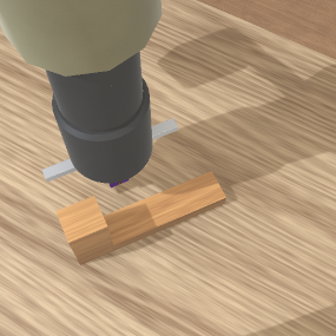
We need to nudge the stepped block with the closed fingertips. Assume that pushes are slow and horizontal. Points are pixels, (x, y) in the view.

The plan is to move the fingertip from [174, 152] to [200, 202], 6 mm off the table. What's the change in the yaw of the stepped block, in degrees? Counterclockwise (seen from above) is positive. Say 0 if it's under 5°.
-18
